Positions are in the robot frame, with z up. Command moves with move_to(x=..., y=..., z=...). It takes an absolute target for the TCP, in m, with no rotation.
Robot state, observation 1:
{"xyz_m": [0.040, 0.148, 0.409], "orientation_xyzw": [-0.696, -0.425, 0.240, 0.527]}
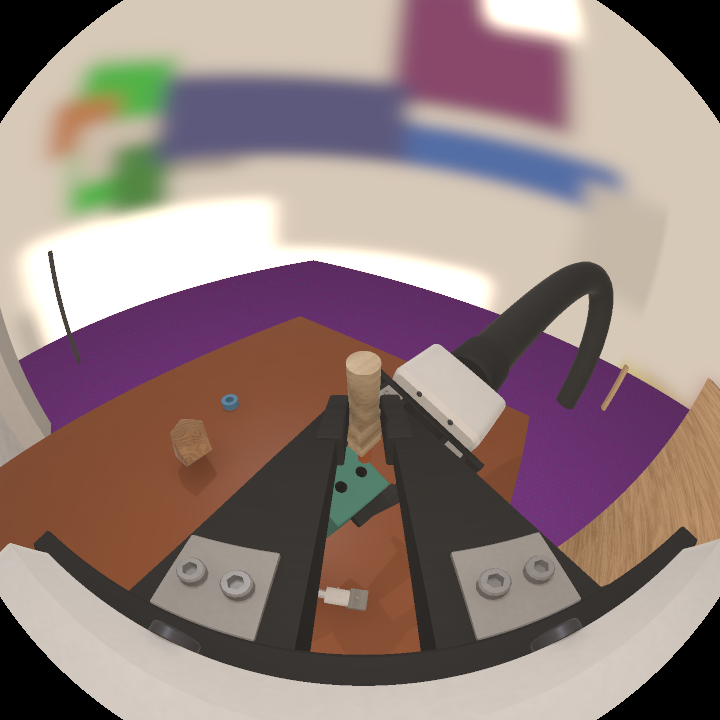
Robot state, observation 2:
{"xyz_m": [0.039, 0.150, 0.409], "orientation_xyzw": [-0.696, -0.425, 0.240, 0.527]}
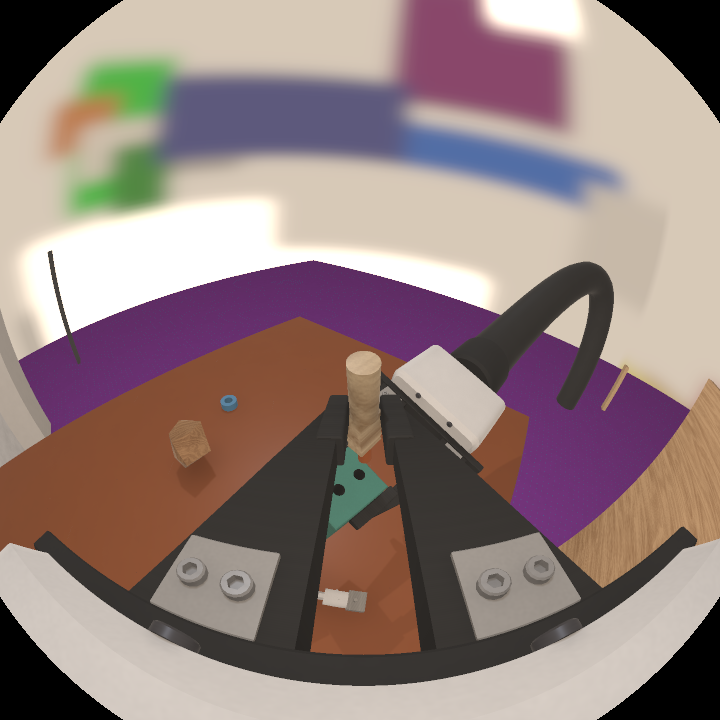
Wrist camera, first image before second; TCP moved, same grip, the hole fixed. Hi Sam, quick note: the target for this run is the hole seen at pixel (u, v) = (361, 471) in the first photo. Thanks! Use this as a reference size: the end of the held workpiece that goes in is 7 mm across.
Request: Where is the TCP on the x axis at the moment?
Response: 0.039 m
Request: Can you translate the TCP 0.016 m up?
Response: move_to(x=0.039, y=0.150, z=0.425)
